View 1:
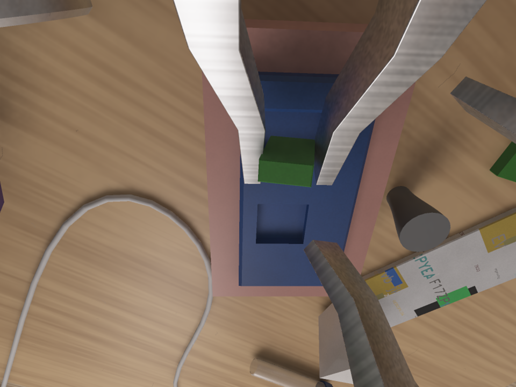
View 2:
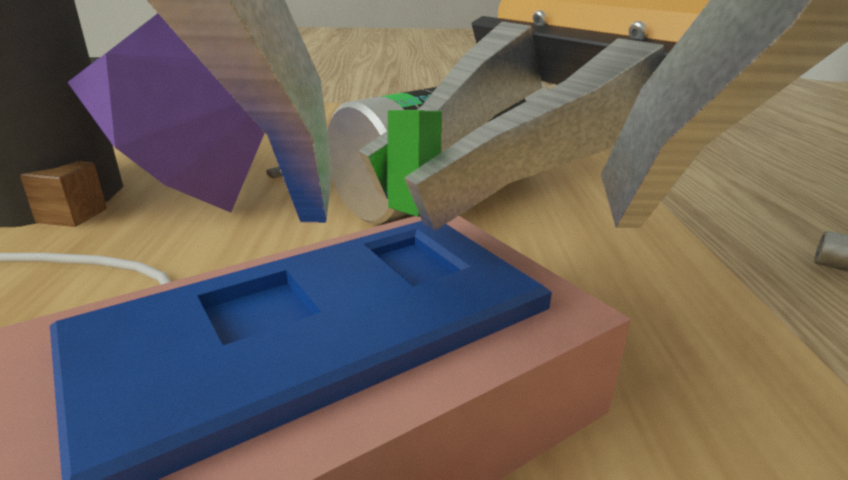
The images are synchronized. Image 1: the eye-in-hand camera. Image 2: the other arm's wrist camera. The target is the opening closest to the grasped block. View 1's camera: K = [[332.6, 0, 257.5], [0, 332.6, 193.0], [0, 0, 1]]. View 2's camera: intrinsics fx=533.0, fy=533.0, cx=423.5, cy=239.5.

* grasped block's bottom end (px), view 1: (291, 146)
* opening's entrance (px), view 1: (290, 132)
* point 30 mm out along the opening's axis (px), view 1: (302, 173)
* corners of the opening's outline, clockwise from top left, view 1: (260, 112), (323, 114), (318, 151), (258, 150)
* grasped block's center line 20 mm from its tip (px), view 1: (286, 167)
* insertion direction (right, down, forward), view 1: [-0.03, -0.53, 0.84]
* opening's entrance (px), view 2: (415, 254)
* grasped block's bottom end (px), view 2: (413, 211)
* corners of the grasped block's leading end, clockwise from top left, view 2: (387, 208), (408, 205), (440, 214), (418, 217)
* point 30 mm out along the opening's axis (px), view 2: (415, 143)
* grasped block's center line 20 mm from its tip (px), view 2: (413, 130)
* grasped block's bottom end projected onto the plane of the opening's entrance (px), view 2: (412, 253)
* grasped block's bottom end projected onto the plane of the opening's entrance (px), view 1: (287, 132)
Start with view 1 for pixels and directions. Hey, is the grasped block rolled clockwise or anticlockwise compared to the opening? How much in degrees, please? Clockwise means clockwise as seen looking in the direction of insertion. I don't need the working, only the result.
0°
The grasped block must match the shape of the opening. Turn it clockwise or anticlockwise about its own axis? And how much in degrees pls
0°
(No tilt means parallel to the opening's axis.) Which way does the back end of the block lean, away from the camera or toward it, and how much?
Toward the camera, 11 degrees.
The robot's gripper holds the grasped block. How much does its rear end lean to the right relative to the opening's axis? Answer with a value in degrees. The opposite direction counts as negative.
-8
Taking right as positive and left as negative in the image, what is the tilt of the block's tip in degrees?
8°
